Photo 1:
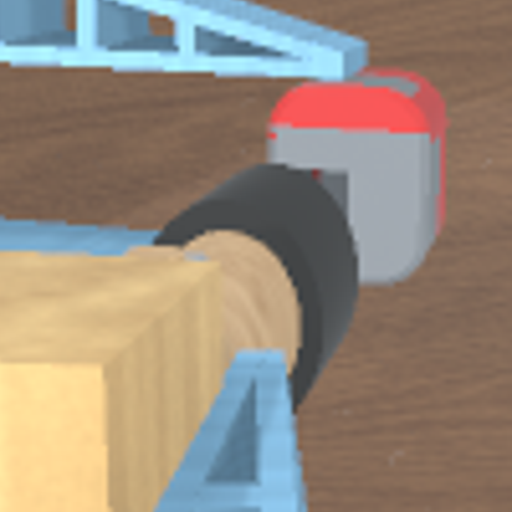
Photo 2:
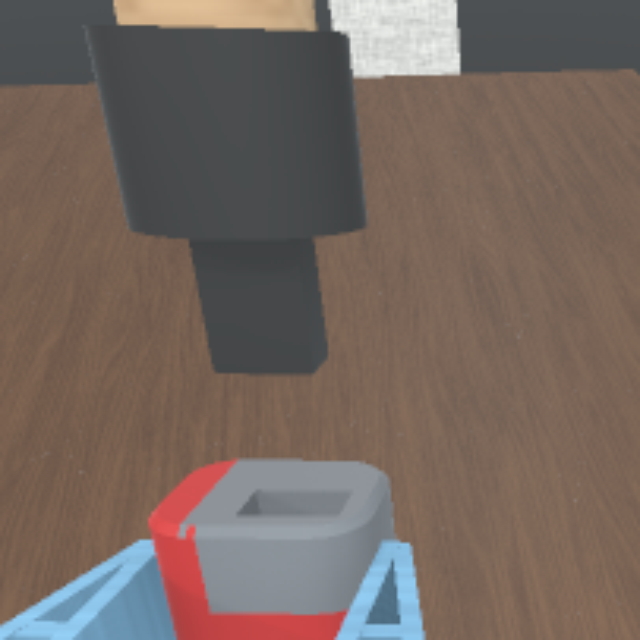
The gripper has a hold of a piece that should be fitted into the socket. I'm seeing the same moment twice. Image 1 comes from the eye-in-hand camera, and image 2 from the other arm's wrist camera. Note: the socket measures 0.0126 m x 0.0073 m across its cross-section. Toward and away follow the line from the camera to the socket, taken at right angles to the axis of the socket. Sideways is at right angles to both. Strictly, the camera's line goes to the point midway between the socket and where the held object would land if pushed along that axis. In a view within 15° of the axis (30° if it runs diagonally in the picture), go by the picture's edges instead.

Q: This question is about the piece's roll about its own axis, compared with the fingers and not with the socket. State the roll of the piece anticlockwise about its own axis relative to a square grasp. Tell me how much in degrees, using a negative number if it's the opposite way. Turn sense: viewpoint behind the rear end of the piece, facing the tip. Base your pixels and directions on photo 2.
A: -3.4
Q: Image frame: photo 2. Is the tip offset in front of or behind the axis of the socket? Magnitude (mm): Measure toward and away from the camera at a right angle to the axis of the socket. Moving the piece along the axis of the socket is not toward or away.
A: Behind, 2.3 mm
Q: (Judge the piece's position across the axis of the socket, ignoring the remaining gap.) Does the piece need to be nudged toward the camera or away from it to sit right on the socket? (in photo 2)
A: Toward it
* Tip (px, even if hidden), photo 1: (307, 239)
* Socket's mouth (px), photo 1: (321, 215)
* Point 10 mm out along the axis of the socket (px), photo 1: (304, 231)
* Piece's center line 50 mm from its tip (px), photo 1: (188, 366)
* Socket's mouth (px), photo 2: (296, 503)
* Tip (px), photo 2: (273, 366)
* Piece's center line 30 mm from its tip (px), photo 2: (230, 96)
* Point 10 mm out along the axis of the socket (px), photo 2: (284, 430)
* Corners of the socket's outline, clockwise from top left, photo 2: (255, 490), (353, 491), (338, 516), (235, 515)
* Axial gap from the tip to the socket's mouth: 17.6 mm
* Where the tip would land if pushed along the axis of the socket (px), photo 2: (293, 495)
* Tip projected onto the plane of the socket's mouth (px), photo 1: (336, 209)
